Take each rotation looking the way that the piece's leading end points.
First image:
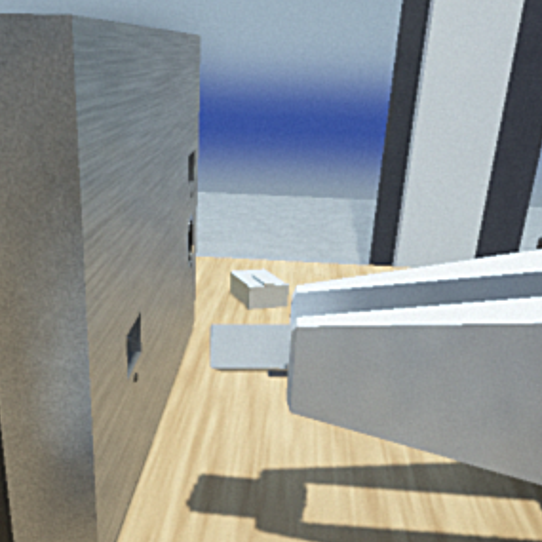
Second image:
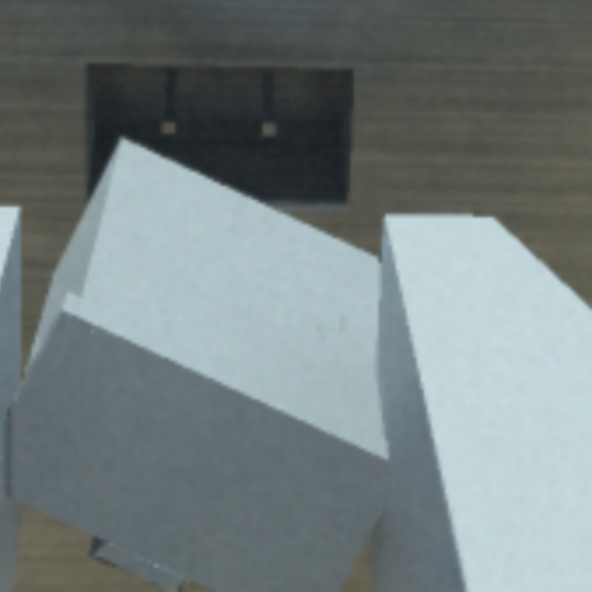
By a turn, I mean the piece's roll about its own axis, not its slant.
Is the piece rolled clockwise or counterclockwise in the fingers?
clockwise
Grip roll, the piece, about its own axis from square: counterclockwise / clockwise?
clockwise
